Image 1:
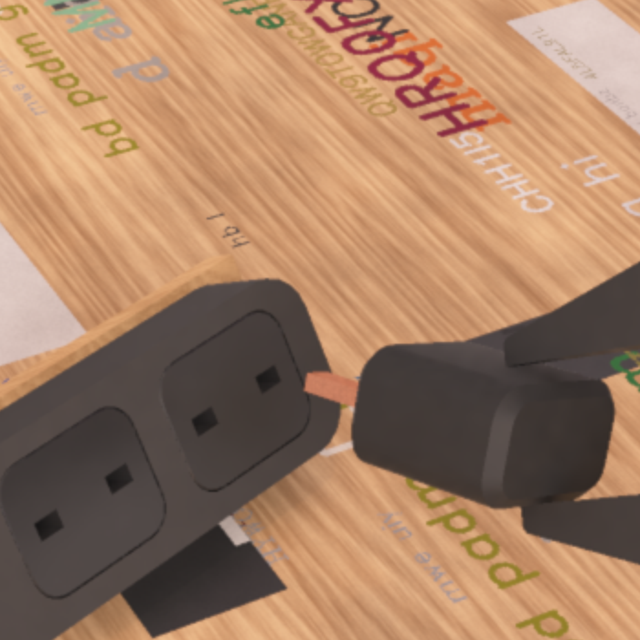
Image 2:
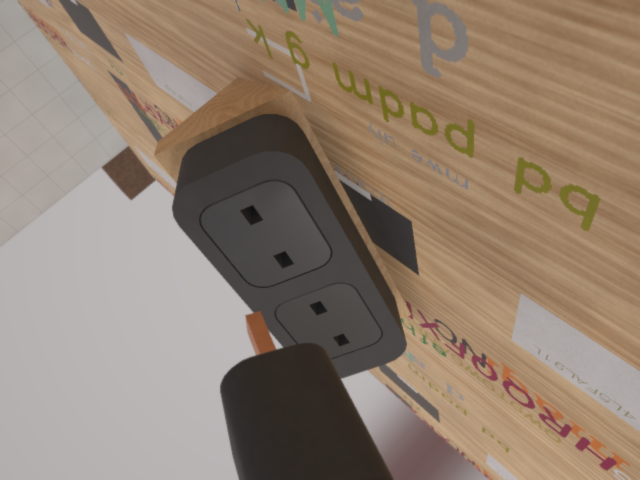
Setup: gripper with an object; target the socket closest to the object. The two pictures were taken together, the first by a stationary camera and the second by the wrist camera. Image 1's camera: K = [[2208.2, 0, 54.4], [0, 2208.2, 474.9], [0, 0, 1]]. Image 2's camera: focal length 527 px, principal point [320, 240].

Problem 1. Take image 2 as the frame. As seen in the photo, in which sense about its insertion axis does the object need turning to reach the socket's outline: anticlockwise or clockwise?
anticlockwise
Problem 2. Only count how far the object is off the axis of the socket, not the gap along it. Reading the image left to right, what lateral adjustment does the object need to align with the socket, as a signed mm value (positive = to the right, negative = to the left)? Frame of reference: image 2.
+4 mm
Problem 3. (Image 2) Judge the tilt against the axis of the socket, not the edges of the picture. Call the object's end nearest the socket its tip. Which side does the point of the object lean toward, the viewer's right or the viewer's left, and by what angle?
The viewer's left, 16°
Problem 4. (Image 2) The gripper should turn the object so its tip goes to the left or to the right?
So the tip goes to the right.
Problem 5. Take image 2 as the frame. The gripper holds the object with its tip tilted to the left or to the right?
The tip is tilted to the left.
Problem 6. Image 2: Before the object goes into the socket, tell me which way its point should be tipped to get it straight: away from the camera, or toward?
Toward
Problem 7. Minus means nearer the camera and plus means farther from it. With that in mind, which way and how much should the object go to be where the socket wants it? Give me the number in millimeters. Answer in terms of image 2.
-4 mm
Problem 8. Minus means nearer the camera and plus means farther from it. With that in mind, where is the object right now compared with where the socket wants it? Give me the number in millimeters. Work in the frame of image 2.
+4 mm
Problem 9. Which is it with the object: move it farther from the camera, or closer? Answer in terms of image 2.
Move it closer to the camera, 4 mm.
